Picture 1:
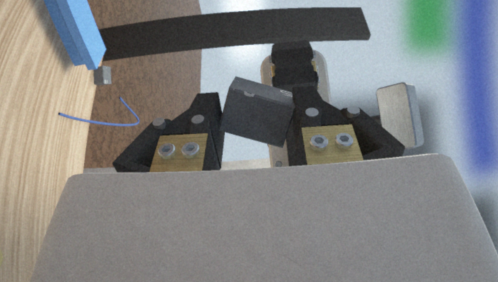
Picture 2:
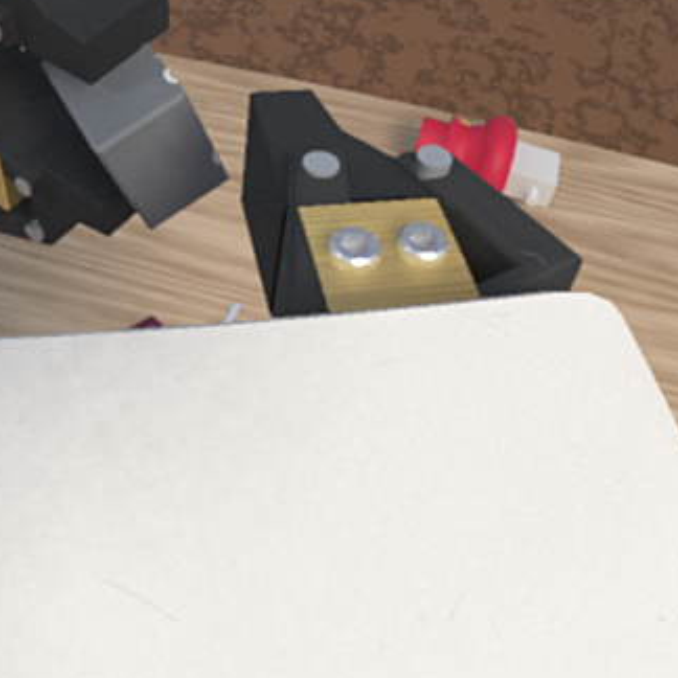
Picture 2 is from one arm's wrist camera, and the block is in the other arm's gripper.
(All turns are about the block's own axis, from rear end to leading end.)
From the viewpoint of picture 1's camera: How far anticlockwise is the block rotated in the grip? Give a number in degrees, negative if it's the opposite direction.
-20
